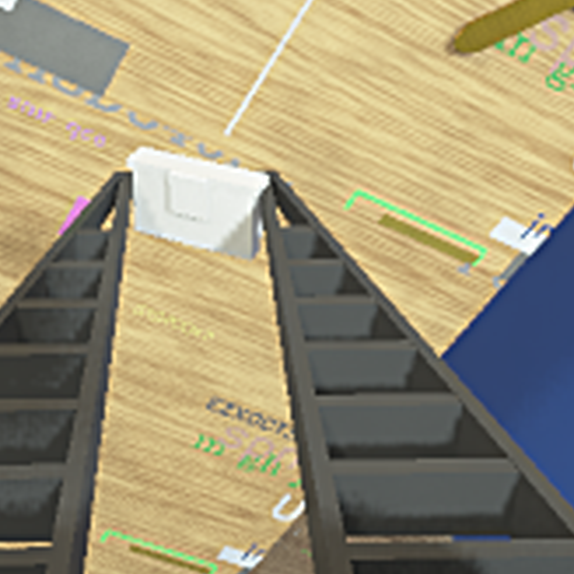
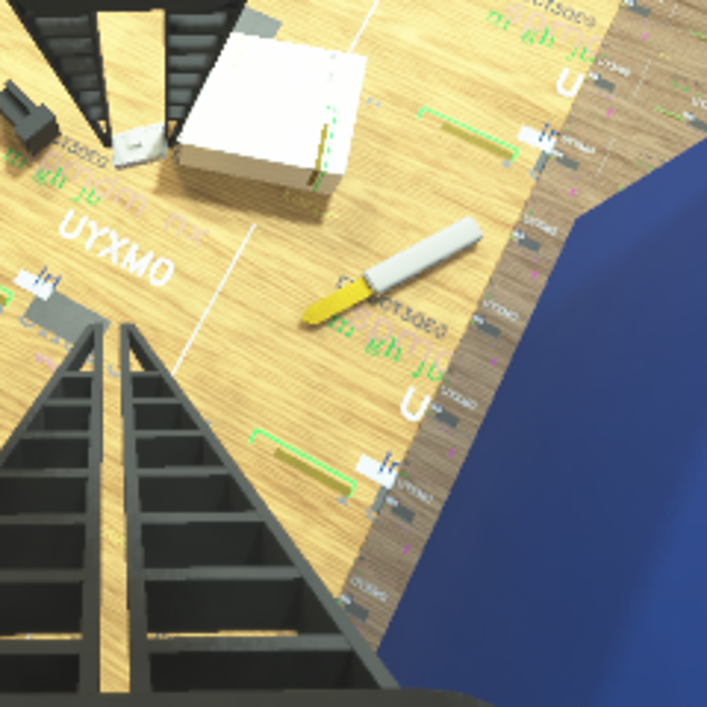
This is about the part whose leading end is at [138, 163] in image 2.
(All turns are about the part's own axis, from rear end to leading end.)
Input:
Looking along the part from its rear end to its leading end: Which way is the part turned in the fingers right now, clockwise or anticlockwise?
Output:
Clockwise
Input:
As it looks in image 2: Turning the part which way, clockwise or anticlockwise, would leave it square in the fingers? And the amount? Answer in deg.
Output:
26° clockwise
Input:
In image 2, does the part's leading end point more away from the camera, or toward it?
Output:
Toward
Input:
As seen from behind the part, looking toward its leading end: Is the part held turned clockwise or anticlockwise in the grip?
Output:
Clockwise
